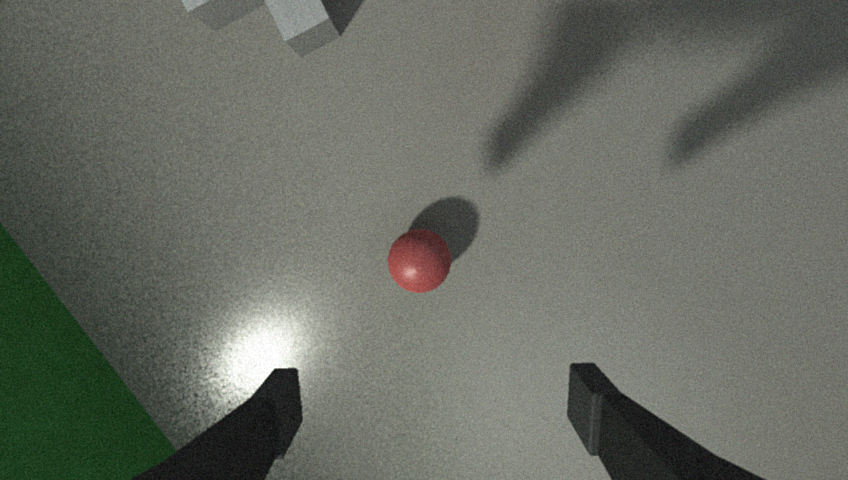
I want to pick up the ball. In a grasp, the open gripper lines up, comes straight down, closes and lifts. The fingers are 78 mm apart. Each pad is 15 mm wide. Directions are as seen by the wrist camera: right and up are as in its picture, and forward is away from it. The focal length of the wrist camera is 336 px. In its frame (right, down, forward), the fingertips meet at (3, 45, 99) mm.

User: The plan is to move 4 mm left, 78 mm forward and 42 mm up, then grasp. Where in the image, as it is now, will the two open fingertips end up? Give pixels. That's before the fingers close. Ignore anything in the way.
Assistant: (348, 247) and (496, 244)

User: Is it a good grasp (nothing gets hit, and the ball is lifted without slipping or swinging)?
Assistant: Yes
